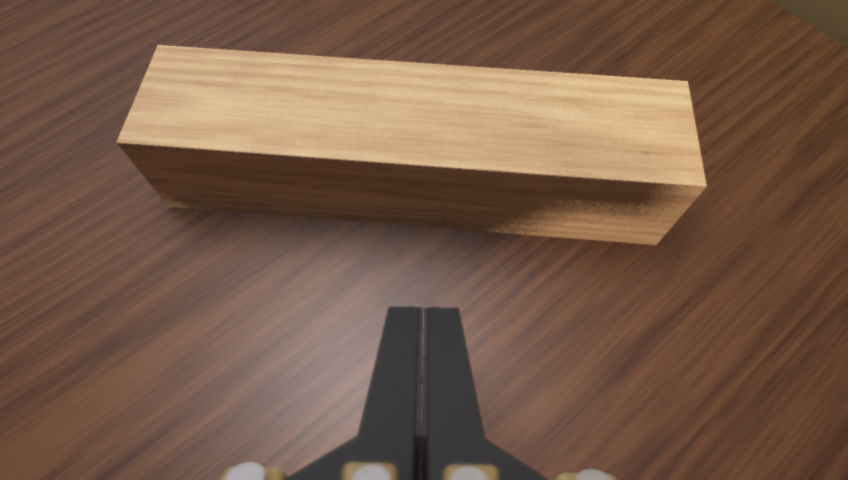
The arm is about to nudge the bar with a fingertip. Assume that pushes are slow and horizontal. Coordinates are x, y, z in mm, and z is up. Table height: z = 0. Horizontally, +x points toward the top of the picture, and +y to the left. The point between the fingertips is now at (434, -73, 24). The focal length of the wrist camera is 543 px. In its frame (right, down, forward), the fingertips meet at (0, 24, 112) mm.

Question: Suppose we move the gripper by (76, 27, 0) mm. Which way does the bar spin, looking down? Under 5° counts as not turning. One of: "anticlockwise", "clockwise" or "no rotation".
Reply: clockwise

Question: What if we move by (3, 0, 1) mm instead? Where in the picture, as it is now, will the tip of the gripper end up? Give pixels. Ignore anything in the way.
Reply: (422, 337)

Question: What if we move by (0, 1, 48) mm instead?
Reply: (413, 256)

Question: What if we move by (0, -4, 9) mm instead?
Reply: (445, 343)

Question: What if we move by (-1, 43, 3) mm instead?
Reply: (209, 357)

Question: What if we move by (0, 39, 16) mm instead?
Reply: (203, 330)
